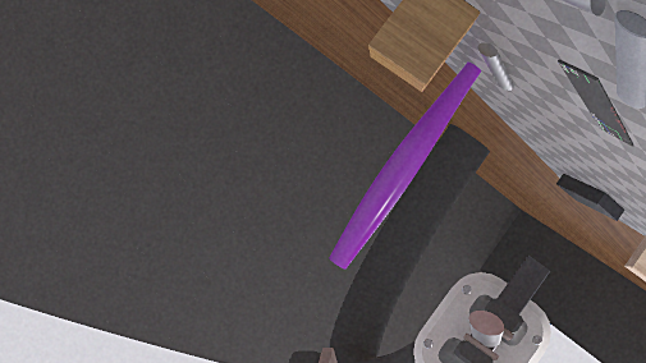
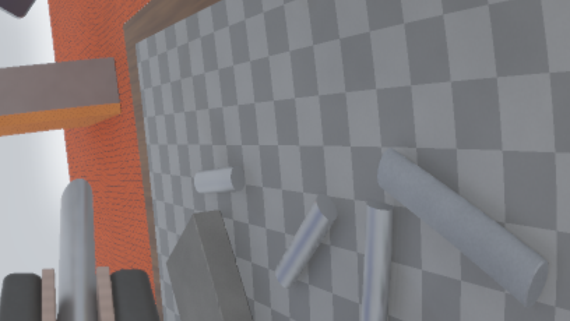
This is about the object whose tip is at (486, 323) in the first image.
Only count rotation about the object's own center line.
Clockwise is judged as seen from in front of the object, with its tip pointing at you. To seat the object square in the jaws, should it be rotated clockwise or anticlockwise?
Clockwise
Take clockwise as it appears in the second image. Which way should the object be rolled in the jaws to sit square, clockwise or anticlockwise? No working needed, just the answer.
Anticlockwise
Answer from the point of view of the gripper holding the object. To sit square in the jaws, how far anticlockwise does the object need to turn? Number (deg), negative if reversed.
+12
